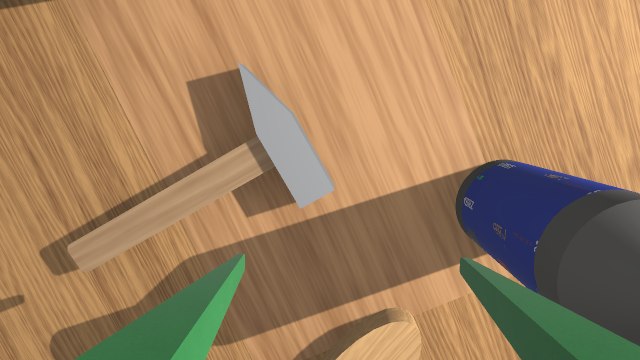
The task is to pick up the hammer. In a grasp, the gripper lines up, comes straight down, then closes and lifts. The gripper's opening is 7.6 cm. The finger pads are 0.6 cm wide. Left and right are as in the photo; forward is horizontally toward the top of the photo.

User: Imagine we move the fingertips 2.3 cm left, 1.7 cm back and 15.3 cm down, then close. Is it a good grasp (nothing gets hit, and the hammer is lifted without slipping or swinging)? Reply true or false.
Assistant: false
